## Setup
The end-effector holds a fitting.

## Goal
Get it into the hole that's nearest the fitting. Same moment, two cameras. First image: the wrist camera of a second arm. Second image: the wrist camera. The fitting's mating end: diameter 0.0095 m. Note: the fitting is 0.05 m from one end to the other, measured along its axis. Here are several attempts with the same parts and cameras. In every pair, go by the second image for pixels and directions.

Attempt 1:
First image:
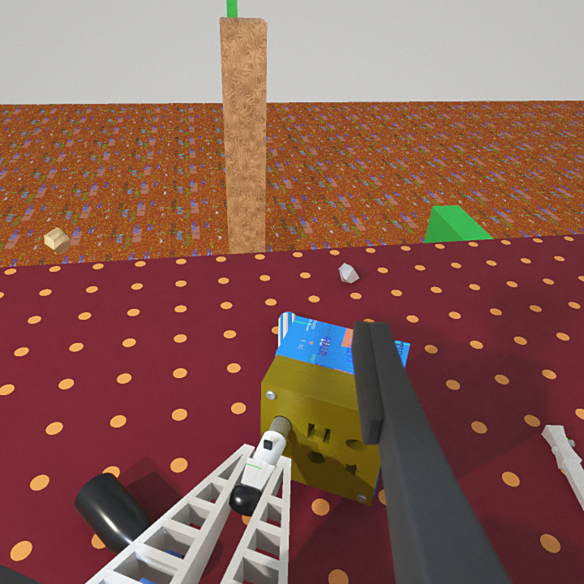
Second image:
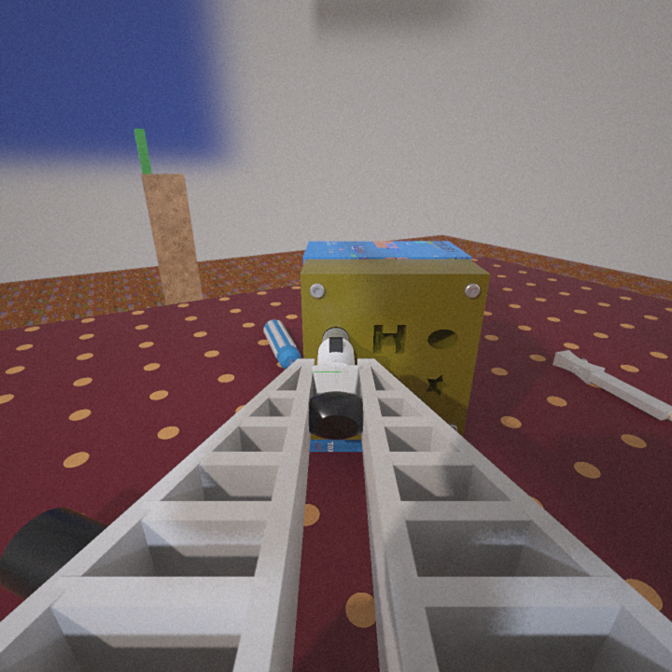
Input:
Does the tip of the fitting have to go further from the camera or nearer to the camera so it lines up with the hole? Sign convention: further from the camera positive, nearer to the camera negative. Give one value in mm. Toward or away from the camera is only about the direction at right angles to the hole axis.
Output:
0.0

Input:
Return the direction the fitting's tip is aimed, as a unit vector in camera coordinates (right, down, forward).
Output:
[0.00, -0.41, 0.91]

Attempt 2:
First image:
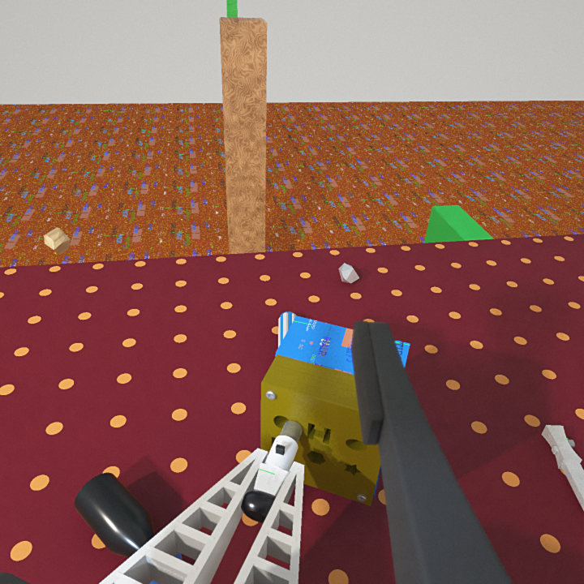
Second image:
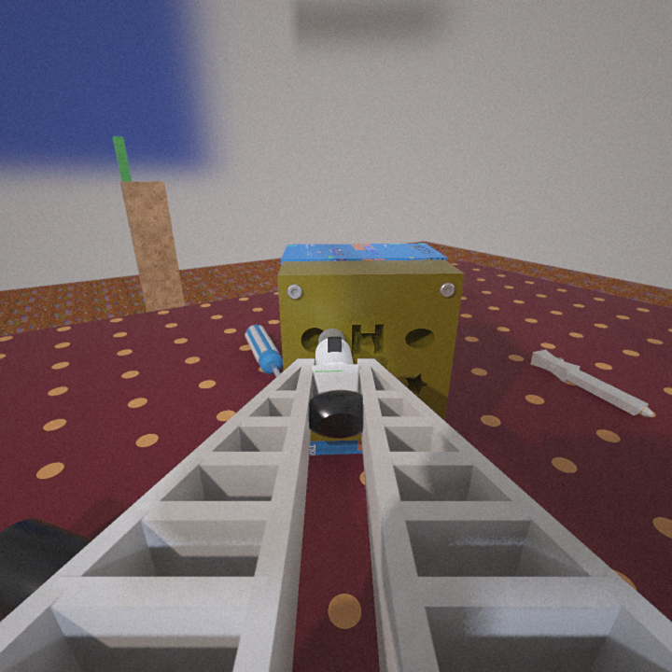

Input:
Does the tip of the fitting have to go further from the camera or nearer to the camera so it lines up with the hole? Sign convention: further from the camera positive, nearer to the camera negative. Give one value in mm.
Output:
0.1

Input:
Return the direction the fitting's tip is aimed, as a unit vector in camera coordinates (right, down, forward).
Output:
[-0.05, -0.39, 0.92]

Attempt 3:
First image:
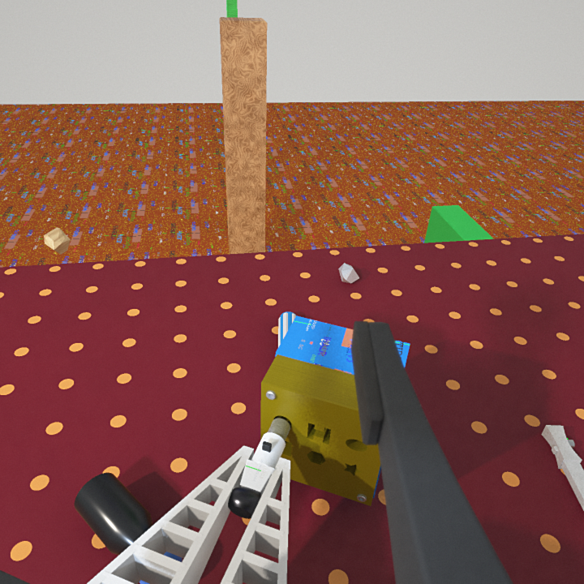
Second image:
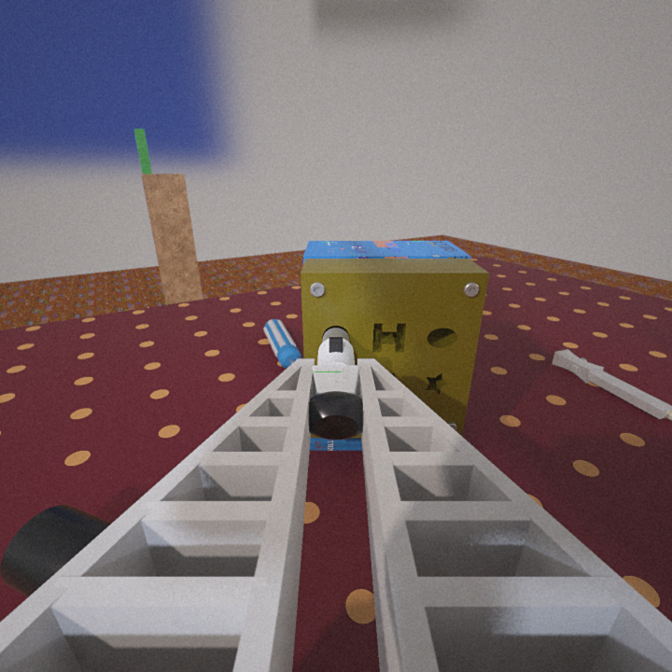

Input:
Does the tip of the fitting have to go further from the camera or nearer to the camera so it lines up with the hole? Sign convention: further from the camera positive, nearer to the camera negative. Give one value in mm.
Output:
-0.1

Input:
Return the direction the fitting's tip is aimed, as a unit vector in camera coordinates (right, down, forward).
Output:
[0.00, -0.41, 0.91]
